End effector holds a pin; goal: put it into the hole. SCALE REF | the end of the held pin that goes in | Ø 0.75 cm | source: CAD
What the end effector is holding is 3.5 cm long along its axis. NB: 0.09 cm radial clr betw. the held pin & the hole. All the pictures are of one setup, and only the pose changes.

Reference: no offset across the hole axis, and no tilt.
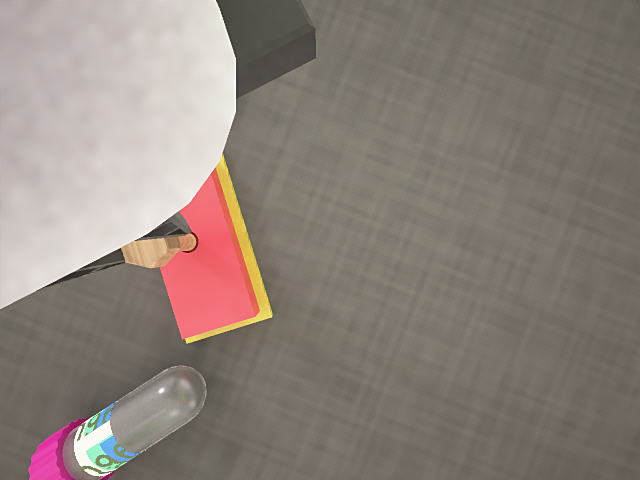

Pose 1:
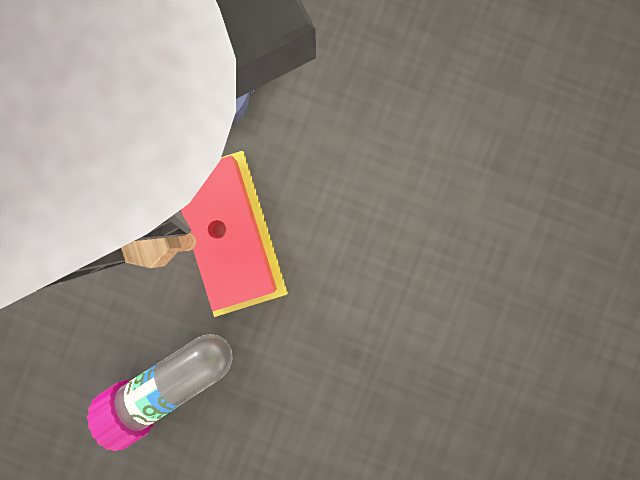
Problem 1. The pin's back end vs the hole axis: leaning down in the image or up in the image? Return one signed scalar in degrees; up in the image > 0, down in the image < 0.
0
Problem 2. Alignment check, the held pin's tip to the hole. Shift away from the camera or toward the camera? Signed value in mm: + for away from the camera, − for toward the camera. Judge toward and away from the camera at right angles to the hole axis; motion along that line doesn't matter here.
-4.0

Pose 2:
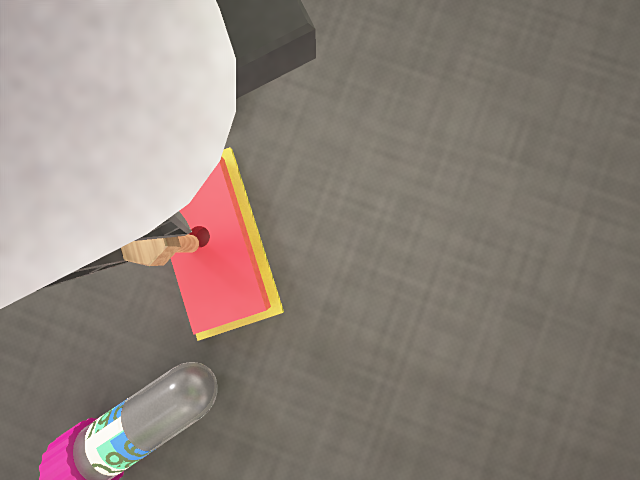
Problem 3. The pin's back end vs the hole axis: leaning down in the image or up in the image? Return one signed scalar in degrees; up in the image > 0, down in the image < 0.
-1
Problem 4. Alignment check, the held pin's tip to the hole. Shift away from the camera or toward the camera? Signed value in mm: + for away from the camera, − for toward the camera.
-2.4

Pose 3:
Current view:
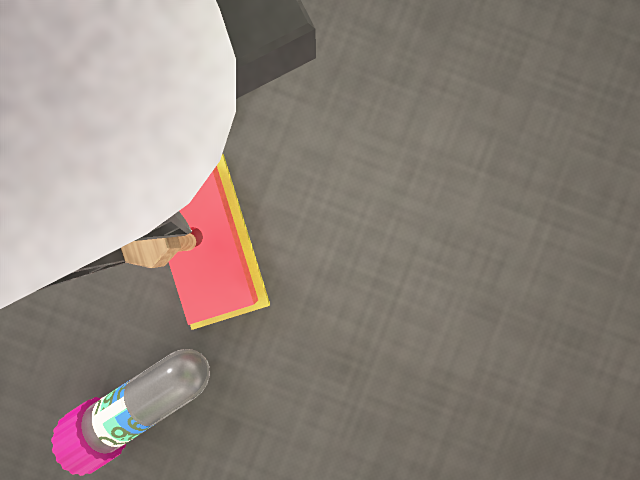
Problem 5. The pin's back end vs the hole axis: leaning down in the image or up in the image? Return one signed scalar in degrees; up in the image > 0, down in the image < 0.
0
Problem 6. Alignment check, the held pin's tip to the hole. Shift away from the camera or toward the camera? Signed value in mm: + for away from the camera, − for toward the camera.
3.7

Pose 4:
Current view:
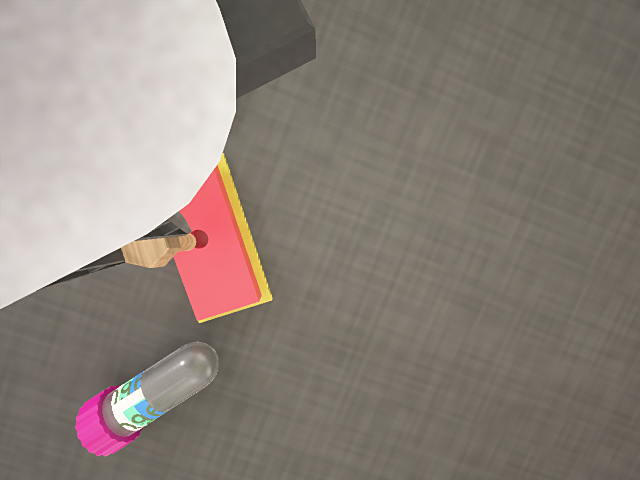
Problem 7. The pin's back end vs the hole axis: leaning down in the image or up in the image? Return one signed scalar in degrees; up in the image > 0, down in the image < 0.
7
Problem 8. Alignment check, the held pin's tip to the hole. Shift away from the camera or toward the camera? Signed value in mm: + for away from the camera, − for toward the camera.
2.3

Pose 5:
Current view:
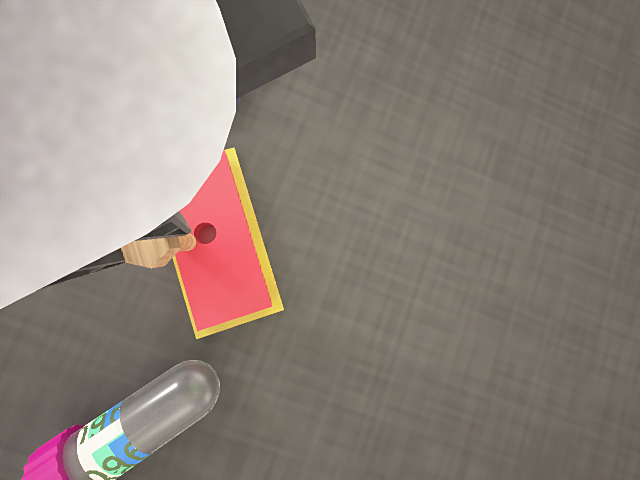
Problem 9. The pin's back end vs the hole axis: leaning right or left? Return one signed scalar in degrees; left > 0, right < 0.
8
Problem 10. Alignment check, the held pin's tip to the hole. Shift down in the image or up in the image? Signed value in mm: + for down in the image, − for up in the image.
-3.9

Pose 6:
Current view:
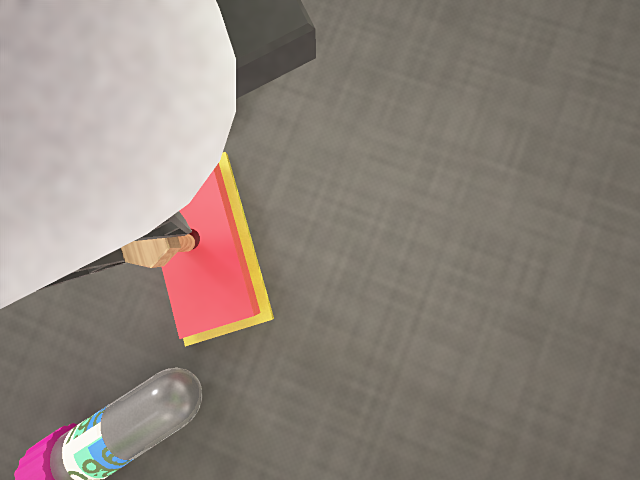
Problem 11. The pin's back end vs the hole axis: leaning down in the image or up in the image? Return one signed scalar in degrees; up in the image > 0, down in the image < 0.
-4
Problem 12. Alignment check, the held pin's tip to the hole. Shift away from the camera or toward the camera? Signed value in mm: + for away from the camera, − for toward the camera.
-0.6

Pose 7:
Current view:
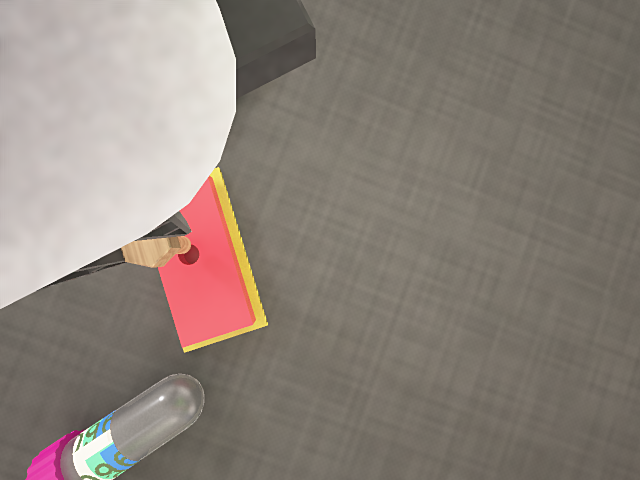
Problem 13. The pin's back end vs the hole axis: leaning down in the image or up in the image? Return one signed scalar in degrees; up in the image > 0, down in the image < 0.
0
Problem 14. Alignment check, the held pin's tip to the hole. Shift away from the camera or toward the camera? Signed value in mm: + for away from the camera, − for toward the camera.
-0.4
